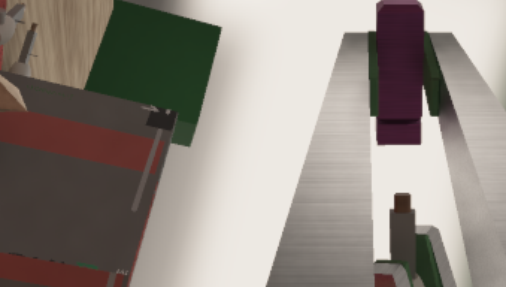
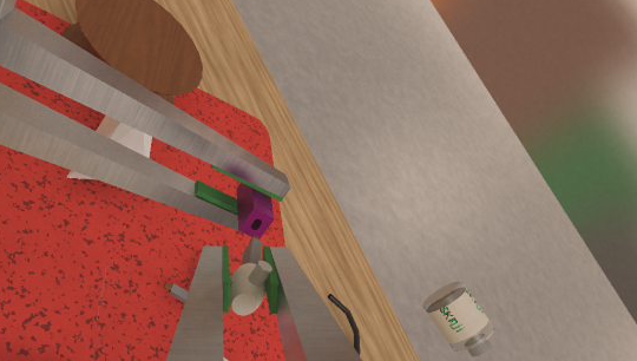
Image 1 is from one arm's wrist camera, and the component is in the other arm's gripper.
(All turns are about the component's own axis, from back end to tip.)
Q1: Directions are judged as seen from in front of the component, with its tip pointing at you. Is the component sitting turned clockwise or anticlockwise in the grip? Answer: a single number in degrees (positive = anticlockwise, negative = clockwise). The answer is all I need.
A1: 27.3
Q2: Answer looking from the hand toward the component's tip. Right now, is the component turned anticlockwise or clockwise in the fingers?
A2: clockwise
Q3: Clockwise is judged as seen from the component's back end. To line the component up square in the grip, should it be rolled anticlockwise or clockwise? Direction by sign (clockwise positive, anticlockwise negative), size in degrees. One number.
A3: -27.3
